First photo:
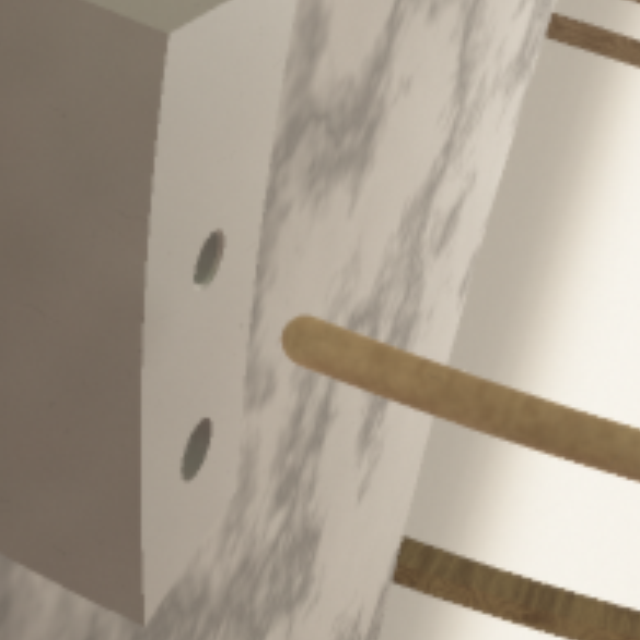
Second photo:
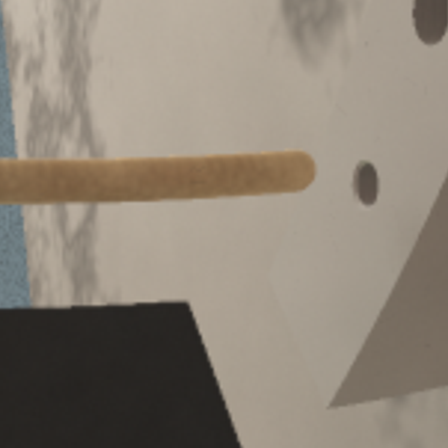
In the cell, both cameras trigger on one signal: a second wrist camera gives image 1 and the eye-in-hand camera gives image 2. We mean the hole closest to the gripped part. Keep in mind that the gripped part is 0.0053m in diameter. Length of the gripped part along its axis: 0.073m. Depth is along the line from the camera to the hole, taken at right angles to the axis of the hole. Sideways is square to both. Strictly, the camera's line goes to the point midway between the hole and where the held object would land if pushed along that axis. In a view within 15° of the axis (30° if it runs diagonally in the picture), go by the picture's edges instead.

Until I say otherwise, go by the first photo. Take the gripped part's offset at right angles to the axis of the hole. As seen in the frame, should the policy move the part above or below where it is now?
Above
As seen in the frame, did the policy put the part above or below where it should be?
Below
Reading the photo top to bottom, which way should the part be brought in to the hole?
Toward the top
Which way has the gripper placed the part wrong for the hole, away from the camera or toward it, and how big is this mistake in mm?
Away from the camera, 2 mm.
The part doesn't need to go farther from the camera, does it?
No, it doesn't.
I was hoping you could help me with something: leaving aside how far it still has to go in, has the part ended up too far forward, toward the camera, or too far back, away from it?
back
